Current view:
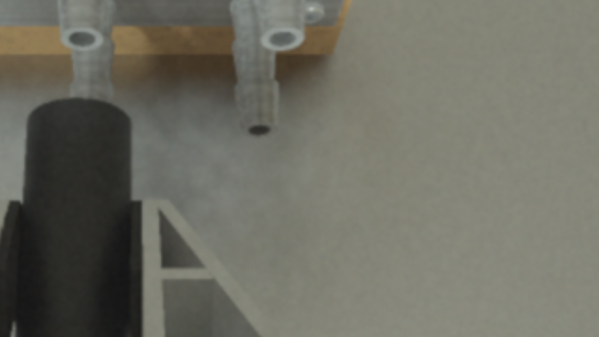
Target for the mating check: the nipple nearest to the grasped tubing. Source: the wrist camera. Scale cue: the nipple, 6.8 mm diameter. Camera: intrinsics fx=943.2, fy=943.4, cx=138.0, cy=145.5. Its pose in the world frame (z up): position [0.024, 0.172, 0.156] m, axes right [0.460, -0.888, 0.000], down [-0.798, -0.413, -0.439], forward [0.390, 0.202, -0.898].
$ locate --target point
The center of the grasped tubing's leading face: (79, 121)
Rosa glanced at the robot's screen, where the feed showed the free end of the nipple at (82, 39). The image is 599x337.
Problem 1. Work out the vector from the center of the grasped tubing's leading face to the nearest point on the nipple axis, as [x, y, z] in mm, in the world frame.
[0.0, 0.0, 0.0]
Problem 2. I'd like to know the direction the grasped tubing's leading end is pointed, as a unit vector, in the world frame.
[0.89, 0.46, 0.00]
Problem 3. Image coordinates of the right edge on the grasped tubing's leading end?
(131, 123)
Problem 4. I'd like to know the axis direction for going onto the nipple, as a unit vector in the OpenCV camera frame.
[0.00, -0.90, 0.44]
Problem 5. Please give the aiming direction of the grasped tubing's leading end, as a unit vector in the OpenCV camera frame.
[0.00, -0.90, 0.44]
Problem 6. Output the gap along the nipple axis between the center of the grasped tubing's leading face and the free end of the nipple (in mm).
11.5 mm
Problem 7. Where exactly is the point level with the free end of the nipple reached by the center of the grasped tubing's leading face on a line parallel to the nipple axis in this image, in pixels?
(82, 39)
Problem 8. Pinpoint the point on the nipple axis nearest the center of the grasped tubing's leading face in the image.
(79, 121)
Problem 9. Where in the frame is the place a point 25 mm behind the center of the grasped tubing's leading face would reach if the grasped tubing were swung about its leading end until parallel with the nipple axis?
(73, 329)
